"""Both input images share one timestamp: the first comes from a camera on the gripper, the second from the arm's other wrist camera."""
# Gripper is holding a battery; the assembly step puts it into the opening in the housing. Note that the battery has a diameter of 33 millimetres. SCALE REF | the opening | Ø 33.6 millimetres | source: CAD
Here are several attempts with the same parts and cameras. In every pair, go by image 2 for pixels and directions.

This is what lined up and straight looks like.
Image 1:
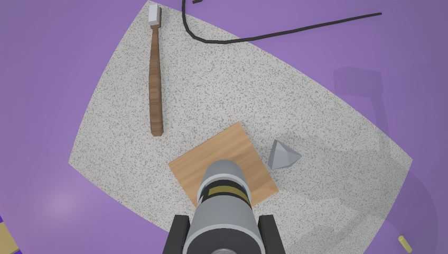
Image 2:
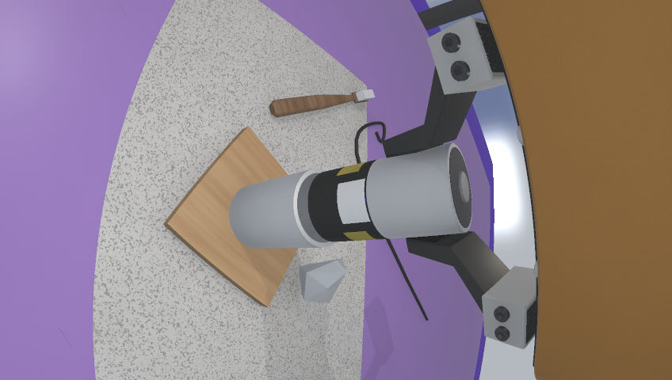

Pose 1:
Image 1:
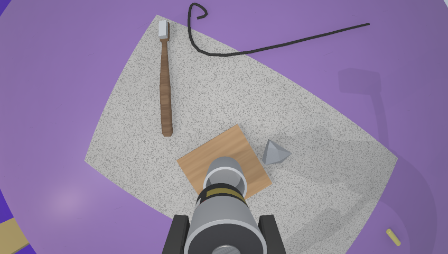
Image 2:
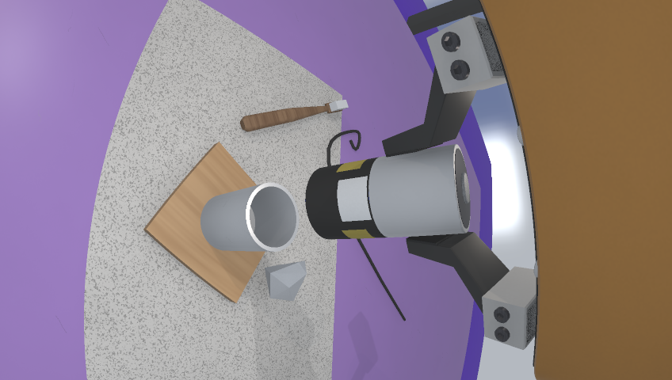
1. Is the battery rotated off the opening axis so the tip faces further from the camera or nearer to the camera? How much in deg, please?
4° nearer

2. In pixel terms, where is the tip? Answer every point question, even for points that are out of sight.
(327, 203)

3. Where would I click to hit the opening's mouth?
(274, 216)

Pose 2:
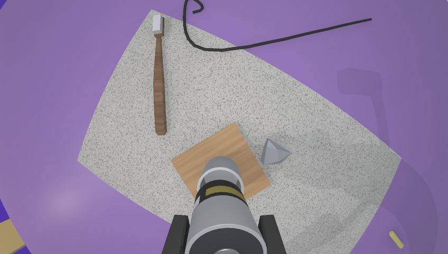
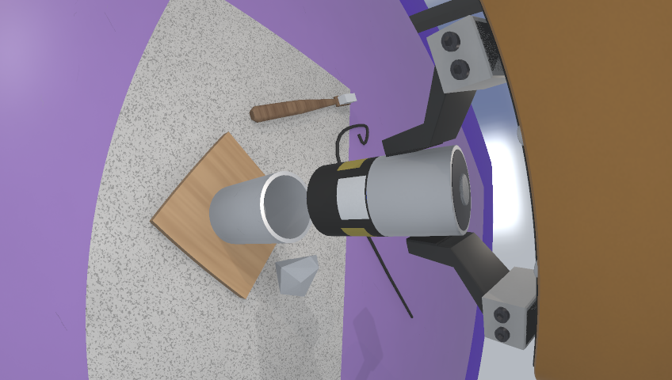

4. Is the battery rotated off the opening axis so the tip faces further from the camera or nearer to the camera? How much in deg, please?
1° nearer

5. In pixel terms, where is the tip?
(329, 200)

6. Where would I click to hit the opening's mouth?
(288, 206)
